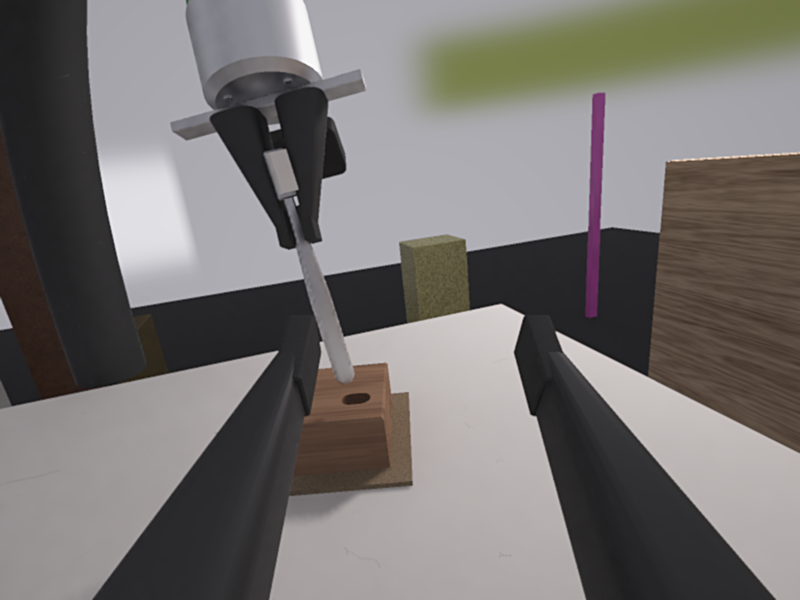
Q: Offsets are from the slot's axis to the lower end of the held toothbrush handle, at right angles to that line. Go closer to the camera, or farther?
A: Farther.
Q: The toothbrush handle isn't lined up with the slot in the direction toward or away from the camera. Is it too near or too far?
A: Too near
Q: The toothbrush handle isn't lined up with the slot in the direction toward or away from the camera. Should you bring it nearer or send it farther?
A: Farther
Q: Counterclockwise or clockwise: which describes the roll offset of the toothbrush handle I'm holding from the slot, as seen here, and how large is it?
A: Counterclockwise, 26°.
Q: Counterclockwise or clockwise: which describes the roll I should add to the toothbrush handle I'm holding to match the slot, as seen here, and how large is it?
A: Clockwise, 26°.
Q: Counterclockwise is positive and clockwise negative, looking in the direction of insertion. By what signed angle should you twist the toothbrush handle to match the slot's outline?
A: -26°
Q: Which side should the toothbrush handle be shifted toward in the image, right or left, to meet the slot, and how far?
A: Right, 4.0 mm
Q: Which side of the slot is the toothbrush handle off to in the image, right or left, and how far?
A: Left, 4.0 mm
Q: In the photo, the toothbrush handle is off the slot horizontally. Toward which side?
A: The left side
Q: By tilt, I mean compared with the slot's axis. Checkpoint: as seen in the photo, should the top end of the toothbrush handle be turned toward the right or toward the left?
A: right
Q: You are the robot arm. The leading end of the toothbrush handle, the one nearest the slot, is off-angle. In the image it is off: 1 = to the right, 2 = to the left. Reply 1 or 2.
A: 1
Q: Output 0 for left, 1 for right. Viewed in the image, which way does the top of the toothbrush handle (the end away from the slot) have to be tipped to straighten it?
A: 1
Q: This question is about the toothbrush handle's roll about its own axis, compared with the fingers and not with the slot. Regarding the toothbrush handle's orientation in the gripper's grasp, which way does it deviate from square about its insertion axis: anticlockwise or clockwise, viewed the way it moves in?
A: Anticlockwise
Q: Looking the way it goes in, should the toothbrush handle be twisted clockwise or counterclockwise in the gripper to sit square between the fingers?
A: It should be twisted clockwise in the gripper.
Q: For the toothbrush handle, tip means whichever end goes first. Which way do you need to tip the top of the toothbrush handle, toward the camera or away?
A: toward
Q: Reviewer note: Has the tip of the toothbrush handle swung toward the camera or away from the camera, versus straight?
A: The tip has swung 2° toward the camera.
